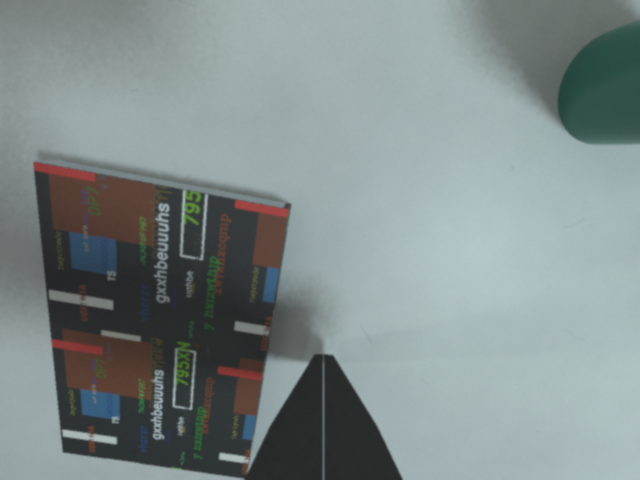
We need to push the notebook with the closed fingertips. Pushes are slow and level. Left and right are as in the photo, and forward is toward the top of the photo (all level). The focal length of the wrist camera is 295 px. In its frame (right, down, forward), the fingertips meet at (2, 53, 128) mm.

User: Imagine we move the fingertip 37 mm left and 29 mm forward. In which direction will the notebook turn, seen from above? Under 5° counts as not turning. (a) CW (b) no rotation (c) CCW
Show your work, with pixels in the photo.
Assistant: The push goes from (323, 363) to (231, 302).
In the photo, it goes mostly left.
The center of mass is at (165, 340).
The push's line passes above the center of mass.
Pushing left, above the center of mass, turns it counterclockwise.
Answer: c
